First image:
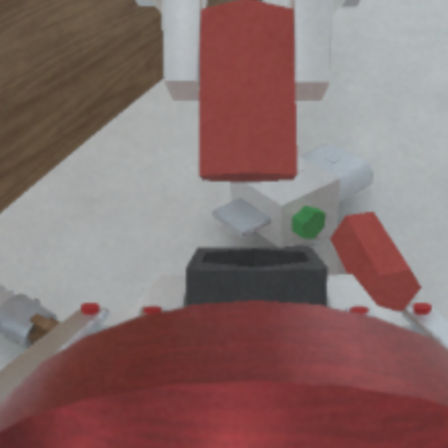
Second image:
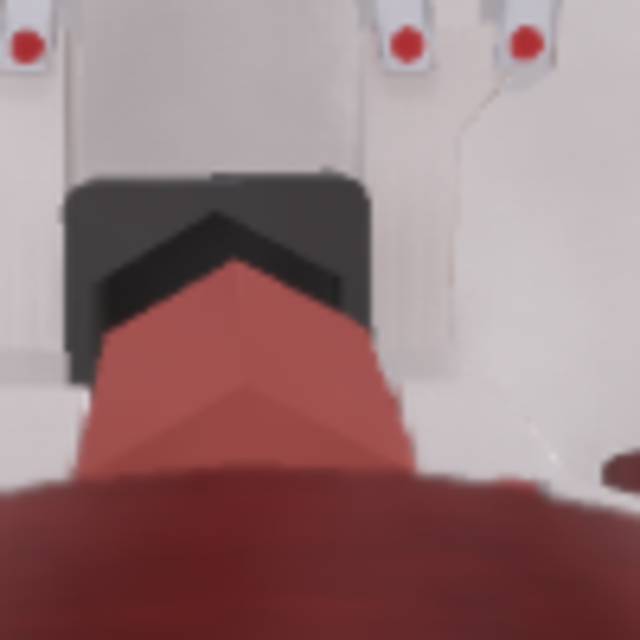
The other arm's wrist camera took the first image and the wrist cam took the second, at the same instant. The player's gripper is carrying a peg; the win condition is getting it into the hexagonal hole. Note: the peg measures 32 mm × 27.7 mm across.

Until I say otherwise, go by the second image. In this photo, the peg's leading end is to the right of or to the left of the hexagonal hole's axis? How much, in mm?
Right, 2.1 mm
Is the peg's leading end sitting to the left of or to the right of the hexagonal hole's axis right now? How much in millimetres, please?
Right, 2.1 mm
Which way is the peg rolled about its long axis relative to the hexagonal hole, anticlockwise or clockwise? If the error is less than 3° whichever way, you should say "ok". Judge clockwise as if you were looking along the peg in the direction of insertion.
ok
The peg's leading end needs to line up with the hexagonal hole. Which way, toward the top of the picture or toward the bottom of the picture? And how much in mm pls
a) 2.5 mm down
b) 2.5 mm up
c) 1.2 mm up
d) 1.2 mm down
b
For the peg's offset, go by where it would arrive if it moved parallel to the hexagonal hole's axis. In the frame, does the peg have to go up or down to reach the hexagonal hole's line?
It has to go up in the frame.
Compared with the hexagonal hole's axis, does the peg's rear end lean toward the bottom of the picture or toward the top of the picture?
Down
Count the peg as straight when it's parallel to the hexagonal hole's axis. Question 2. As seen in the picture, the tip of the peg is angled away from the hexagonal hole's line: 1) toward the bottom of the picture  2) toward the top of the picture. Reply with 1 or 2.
2
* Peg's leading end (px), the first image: (248, 178)
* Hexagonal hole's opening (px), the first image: (255, 257)
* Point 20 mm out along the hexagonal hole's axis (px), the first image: (255, 188)
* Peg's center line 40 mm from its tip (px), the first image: (247, 47)
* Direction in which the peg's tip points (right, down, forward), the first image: [0.01, 0.97, -0.23]
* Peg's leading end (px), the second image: (238, 404)
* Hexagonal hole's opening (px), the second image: (219, 352)
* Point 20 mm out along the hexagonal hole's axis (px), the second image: (218, 376)
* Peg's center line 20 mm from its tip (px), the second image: (241, 460)
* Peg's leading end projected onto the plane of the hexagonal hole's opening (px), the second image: (237, 373)
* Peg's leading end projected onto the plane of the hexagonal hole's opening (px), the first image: (248, 255)
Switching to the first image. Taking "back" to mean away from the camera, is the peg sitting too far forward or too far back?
too far back
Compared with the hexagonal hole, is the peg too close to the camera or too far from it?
Too far
